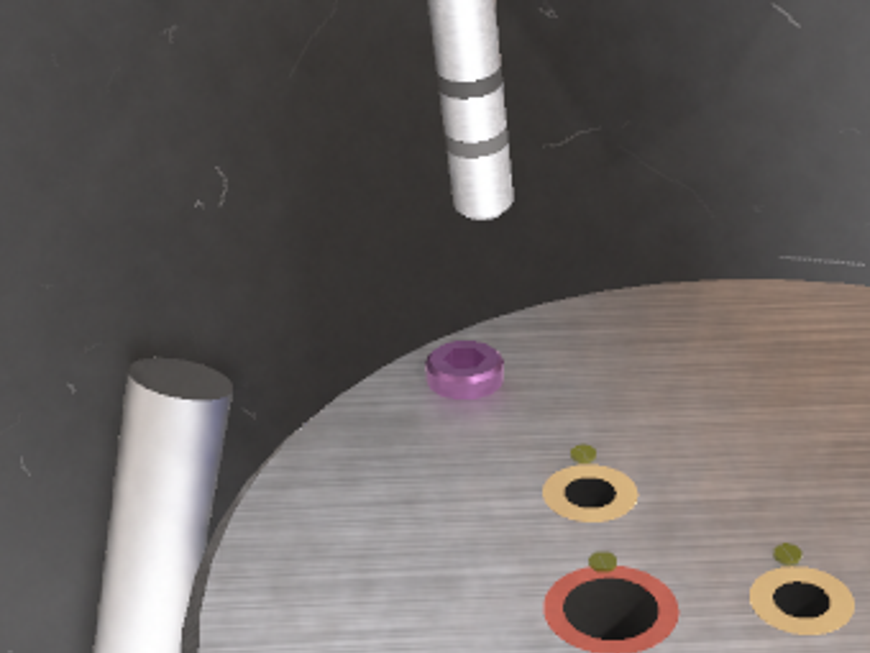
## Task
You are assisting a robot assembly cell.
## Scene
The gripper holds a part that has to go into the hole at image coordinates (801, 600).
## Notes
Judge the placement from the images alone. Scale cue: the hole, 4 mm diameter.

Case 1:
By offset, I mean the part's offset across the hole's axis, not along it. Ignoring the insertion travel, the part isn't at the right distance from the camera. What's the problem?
It's too far from the camera.
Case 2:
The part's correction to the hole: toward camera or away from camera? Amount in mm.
Toward camera, 0.7 mm.
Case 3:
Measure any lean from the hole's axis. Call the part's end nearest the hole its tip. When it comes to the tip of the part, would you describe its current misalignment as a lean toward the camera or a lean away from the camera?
Away
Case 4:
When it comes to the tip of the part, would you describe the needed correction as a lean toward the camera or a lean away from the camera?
Toward
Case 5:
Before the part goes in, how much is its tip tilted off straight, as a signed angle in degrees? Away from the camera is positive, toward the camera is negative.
+5°
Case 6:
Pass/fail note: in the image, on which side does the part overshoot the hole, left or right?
Left
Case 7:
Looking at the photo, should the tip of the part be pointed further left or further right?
It should be pointed further left.
